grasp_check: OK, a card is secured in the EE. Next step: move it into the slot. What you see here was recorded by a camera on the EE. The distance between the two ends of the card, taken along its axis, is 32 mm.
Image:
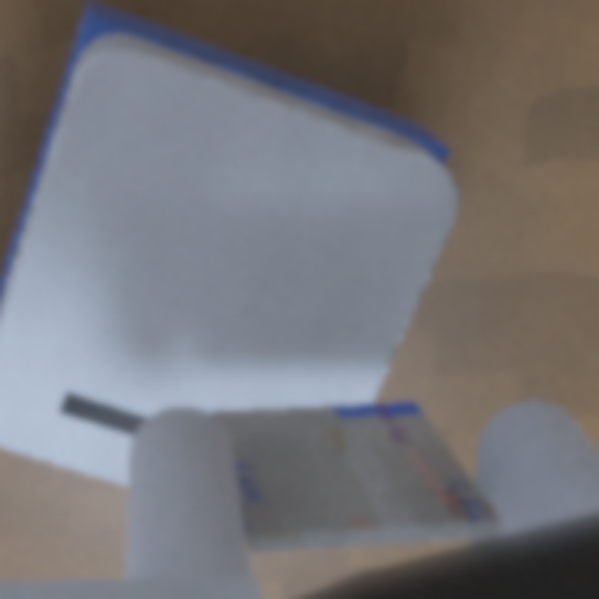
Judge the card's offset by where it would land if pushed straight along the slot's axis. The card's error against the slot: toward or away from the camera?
Toward
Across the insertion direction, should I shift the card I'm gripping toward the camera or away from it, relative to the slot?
I should shift it away from the camera.
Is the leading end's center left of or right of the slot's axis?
right
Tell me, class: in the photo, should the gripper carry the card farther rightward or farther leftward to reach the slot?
It should carry it farther leftward.
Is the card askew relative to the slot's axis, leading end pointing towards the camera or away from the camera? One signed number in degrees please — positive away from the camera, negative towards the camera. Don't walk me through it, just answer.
-1
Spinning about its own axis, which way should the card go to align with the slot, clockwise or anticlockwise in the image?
It should go clockwise.
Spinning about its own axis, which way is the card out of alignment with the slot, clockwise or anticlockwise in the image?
It's out anticlockwise.
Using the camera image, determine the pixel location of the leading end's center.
(313, 414)
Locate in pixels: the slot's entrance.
(159, 432)
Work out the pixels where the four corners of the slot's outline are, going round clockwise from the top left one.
(66, 391), (256, 452), (248, 472), (59, 412)
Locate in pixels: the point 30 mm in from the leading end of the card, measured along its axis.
(372, 527)
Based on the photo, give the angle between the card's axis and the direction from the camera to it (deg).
24°
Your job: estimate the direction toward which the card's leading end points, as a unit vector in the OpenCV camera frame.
[-0.10, -0.44, 0.89]
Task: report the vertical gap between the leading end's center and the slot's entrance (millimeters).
8.5 mm
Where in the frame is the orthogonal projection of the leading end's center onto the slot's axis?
(162, 459)
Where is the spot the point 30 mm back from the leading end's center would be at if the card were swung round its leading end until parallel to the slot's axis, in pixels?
(357, 526)
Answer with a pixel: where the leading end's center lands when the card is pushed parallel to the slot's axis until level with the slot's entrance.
(302, 389)
